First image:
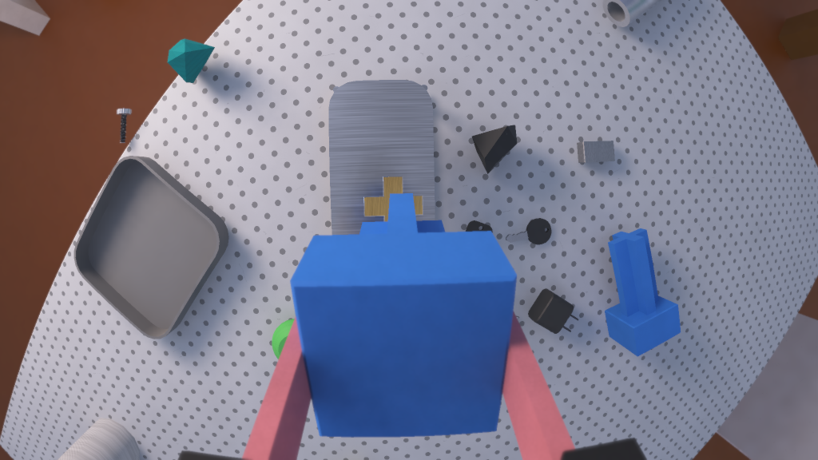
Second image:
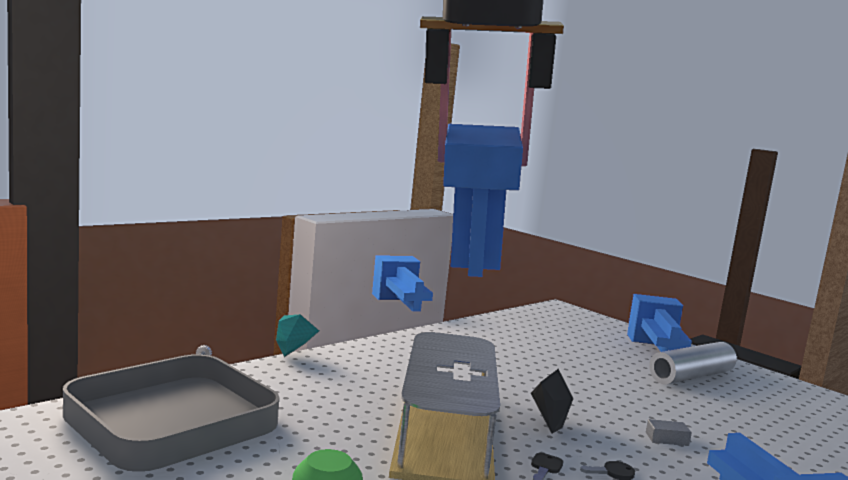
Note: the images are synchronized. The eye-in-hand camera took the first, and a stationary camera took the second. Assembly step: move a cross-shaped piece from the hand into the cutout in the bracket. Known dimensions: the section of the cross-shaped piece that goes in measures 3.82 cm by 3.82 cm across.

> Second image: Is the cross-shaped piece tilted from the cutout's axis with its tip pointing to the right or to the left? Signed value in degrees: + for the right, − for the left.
3

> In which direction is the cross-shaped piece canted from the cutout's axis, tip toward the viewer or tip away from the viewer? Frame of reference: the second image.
away

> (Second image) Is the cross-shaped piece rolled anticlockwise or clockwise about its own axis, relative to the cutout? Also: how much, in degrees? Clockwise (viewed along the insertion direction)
0 degrees

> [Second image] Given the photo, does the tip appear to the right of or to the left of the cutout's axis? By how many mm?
right, 0.7 mm

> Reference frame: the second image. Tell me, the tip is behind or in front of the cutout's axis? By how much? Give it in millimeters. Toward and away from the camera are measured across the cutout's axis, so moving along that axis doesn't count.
in front, 6.5 mm
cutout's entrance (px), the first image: (393, 205)
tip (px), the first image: (402, 231)
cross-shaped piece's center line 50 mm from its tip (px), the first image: (403, 277)
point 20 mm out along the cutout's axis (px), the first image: (394, 208)
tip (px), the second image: (475, 265)
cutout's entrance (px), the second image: (461, 370)
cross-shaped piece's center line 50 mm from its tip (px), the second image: (479, 205)
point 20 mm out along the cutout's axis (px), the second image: (464, 347)
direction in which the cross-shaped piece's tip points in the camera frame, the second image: [-0.03, 0.91, 0.41]
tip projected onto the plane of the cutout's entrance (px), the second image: (462, 373)
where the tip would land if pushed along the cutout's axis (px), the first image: (394, 215)
